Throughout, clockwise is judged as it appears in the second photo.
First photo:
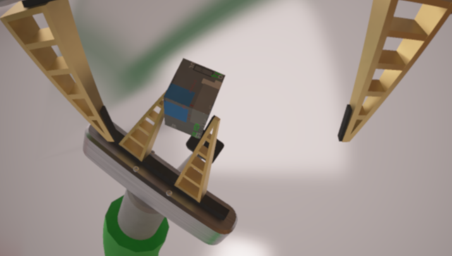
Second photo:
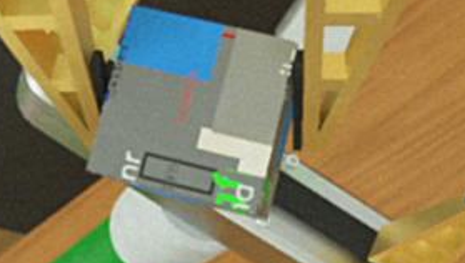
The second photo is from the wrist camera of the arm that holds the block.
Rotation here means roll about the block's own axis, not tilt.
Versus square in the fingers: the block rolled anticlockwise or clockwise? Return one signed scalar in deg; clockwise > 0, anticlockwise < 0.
+14
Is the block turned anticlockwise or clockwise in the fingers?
clockwise
